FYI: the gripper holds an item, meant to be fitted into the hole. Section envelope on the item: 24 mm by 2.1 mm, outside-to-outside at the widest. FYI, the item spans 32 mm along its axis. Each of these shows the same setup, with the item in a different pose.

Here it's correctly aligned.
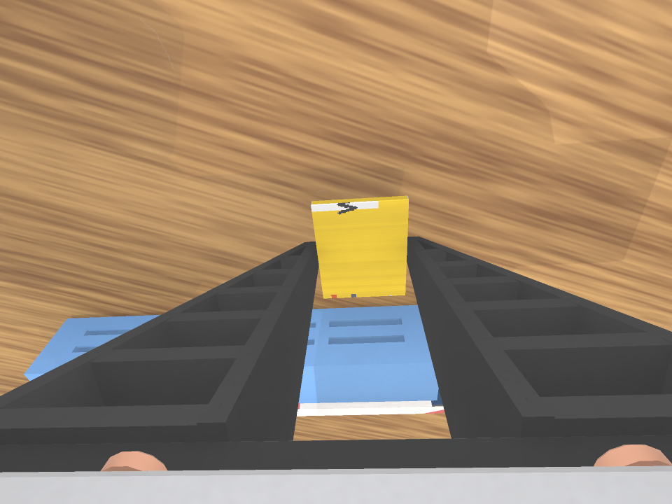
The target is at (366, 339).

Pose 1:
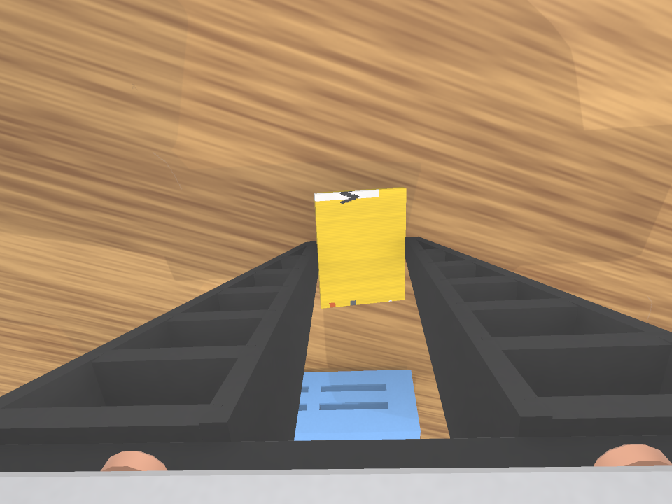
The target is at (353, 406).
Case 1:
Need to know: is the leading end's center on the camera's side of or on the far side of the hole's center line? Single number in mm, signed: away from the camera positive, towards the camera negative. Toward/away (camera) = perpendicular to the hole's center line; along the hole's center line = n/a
0.3
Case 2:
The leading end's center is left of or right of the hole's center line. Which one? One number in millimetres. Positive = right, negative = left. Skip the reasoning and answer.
5.3
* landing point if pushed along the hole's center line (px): (368, 404)

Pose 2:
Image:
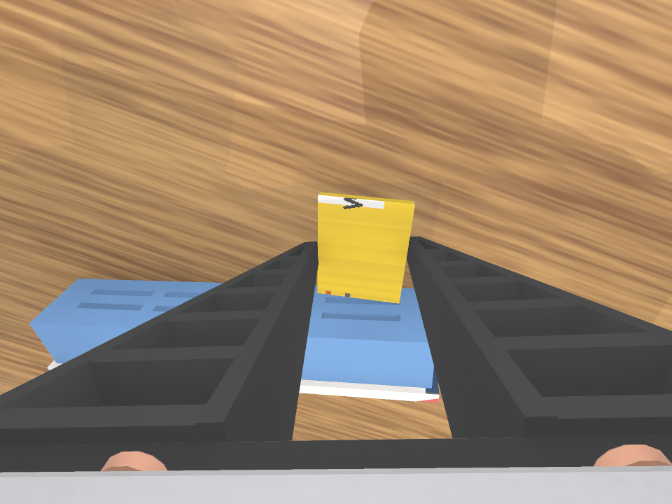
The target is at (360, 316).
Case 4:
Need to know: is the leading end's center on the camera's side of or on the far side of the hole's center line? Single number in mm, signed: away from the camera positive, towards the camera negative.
-3.0
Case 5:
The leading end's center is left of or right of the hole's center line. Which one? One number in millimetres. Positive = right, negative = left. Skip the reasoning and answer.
-0.4
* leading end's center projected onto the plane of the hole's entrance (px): (359, 323)

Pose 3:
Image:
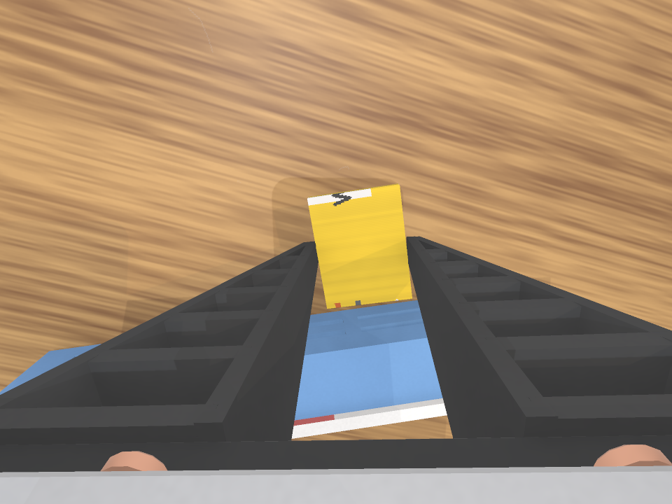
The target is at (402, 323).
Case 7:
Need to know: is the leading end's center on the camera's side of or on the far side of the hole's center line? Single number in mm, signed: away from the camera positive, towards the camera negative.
-4.3
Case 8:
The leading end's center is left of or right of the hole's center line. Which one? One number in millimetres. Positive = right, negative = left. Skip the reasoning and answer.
-8.9
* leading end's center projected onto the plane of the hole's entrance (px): (372, 332)

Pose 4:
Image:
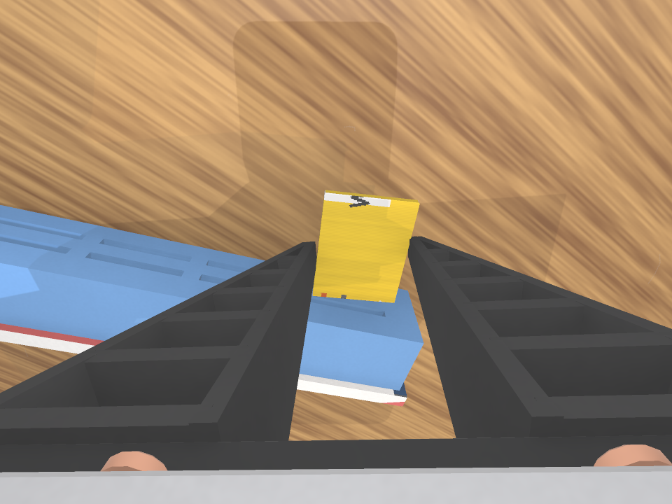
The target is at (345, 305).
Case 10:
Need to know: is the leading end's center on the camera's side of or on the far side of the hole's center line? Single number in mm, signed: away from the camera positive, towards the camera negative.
1.4
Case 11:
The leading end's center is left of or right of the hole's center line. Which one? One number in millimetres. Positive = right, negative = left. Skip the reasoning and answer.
1.5
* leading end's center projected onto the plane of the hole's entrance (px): (350, 305)

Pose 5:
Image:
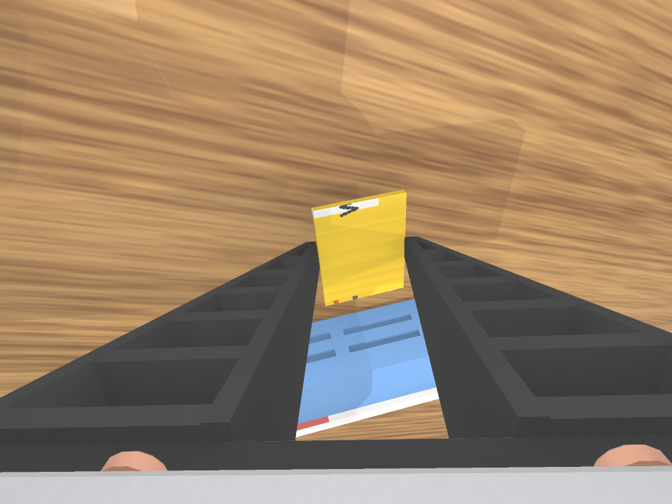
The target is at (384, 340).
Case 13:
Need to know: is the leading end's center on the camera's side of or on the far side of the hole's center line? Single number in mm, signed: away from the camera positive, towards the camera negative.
-1.7
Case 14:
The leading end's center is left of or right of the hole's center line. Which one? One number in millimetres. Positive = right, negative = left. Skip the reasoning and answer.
-6.1
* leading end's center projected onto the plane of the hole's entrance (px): (366, 344)

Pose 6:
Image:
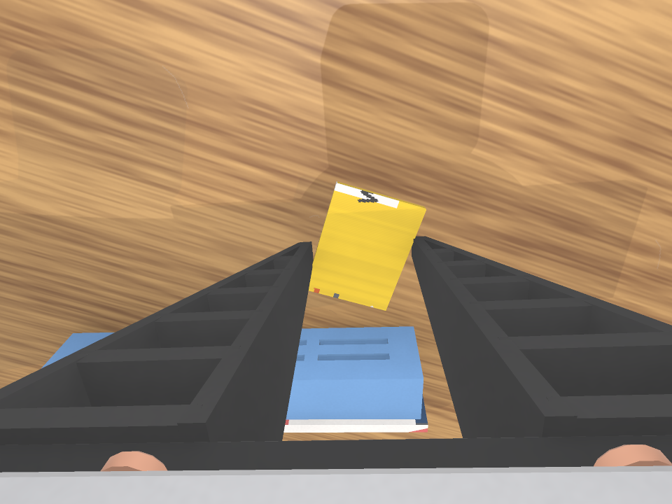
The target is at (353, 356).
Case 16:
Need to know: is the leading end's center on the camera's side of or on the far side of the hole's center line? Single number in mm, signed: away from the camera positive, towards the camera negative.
-7.7
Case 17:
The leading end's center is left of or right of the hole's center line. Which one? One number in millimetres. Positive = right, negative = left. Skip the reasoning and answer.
-1.2
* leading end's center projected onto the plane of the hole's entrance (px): (350, 374)

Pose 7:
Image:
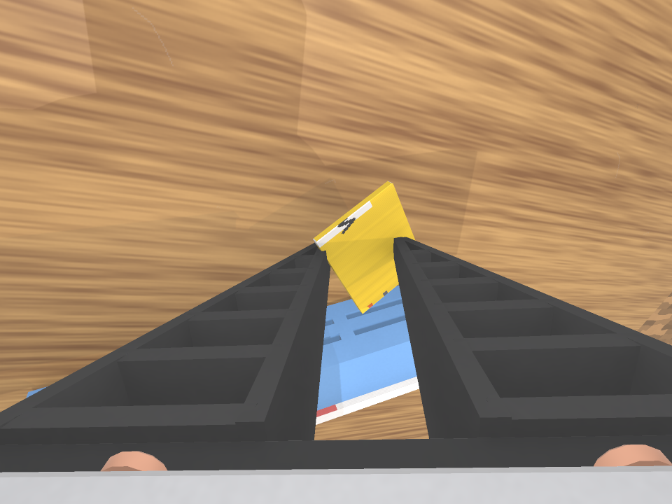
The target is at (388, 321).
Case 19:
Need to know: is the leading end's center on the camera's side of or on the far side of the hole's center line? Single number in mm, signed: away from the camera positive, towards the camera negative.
-2.5
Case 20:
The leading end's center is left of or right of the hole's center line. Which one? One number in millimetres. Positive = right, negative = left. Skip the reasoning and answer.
0.9
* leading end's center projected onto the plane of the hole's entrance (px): (391, 327)
